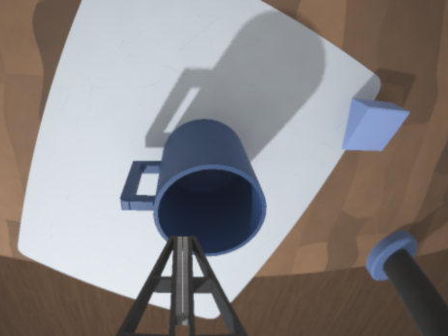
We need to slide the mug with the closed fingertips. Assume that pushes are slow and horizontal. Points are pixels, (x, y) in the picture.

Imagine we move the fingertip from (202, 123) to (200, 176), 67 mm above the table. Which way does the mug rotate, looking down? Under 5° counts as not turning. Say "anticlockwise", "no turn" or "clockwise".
no turn
